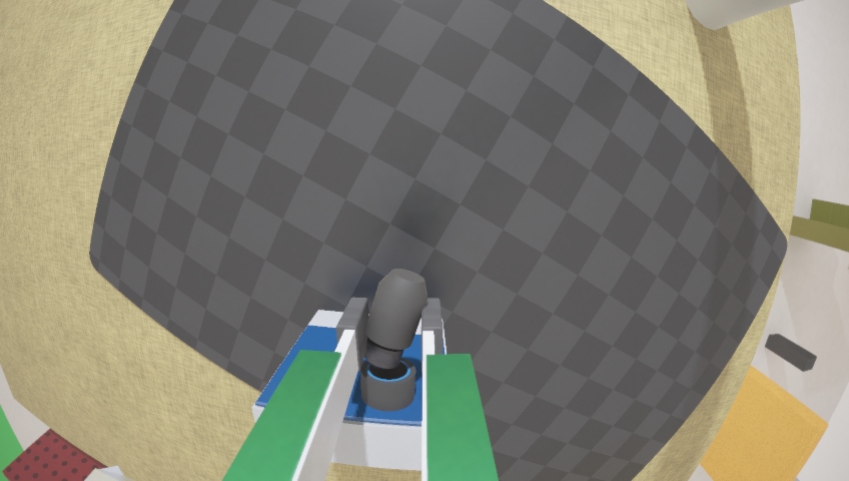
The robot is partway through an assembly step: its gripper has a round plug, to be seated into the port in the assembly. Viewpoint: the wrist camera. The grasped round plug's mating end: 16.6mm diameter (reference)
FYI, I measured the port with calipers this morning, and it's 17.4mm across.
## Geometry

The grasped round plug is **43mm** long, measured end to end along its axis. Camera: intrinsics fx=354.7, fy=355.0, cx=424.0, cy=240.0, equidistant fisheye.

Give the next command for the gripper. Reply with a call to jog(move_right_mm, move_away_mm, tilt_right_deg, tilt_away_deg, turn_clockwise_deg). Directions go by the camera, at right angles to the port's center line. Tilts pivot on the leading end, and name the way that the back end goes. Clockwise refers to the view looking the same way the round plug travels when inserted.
jog(3.8, 0.5, -14, 1, 0)

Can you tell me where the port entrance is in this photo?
(388, 369)

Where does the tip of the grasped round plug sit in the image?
(380, 362)

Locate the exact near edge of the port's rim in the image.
(388, 379)

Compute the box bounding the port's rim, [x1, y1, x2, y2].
[369, 359, 407, 379]

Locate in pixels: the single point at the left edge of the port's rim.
(369, 368)

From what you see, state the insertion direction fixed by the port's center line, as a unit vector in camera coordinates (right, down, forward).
[-0.06, 0.98, 0.20]

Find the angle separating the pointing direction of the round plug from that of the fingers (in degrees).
91.0°

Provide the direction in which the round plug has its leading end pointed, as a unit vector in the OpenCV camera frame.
[-0.31, 0.93, 0.19]

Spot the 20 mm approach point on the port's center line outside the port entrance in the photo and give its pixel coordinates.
(389, 330)

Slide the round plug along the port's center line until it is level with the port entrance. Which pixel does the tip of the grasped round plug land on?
(379, 369)

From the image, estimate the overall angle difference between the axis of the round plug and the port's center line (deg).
14.5°
